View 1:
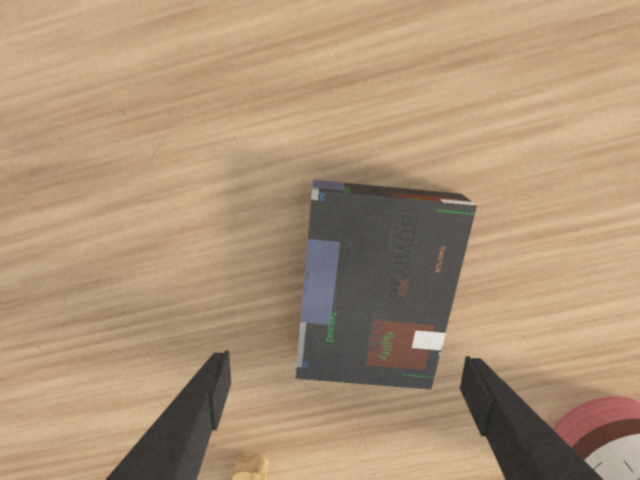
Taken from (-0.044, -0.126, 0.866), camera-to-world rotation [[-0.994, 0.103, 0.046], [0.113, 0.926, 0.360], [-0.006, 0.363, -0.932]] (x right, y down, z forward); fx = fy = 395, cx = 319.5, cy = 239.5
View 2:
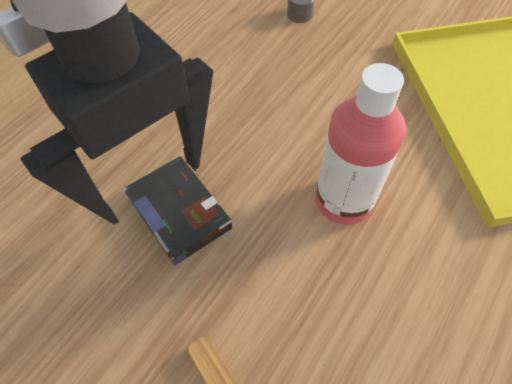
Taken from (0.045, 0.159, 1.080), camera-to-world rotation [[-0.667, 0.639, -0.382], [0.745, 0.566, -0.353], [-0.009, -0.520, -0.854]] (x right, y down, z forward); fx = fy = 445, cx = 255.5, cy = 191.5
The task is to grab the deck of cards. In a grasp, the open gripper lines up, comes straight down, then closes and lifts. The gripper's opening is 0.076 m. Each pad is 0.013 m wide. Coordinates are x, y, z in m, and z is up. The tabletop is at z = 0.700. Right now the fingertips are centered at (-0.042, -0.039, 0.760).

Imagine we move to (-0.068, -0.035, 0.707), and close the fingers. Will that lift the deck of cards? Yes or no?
No

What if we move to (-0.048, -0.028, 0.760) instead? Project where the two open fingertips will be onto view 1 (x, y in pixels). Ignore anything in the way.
(255, 390) and (480, 395)

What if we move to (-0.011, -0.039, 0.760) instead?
(138, 375) and (367, 380)

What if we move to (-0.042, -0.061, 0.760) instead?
(216, 306) and (463, 312)

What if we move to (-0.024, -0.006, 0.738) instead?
(215, 399) and (399, 403)

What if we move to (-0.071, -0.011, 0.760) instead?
(328, 423) and (545, 428)
